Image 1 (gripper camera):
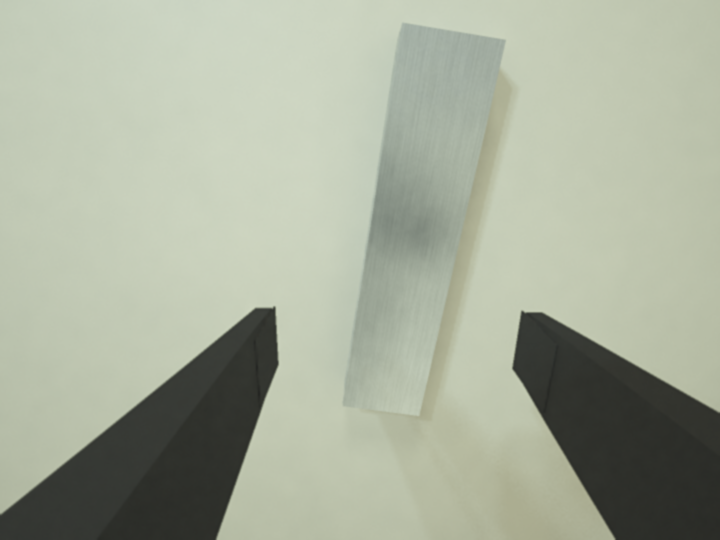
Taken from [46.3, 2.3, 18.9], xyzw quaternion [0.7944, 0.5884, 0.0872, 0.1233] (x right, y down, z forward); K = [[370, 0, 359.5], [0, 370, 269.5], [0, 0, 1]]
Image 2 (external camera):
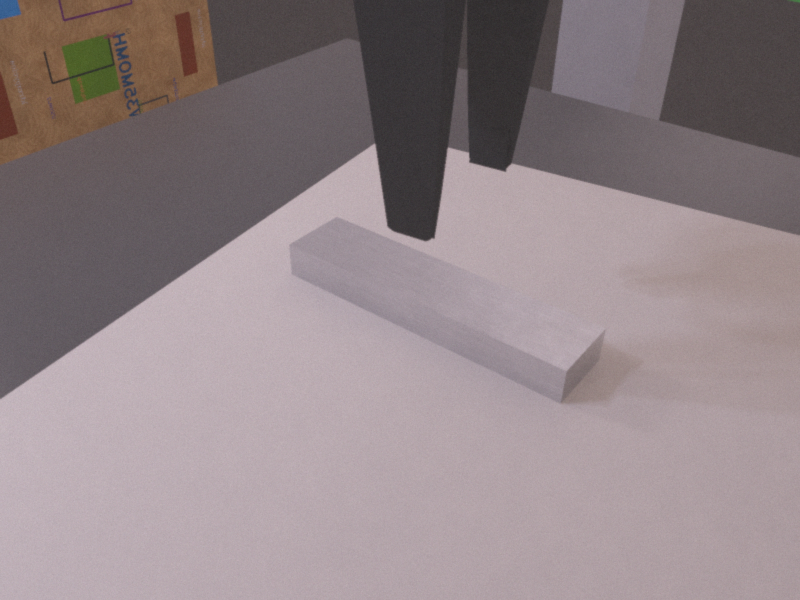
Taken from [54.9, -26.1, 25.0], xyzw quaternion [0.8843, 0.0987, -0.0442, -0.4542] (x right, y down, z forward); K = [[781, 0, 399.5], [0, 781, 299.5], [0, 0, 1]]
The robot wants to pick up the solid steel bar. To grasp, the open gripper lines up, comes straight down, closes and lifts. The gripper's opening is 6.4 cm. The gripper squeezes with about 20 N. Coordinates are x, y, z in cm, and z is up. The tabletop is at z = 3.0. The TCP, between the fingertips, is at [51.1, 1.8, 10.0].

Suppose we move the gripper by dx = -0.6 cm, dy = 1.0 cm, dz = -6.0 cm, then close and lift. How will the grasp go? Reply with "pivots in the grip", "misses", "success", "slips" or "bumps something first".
success

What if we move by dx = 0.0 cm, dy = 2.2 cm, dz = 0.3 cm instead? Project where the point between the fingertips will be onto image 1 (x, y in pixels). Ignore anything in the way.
[480, 322]

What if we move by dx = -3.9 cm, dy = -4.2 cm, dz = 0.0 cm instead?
[191, 248]

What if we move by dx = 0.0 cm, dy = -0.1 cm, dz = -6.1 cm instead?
[382, 270]

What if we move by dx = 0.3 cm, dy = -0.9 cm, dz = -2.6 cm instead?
[365, 316]

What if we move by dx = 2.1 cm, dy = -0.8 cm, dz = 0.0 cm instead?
[389, 409]

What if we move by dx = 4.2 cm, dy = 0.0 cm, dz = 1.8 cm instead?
[446, 513]

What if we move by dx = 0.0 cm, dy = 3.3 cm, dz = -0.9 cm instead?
[508, 293]
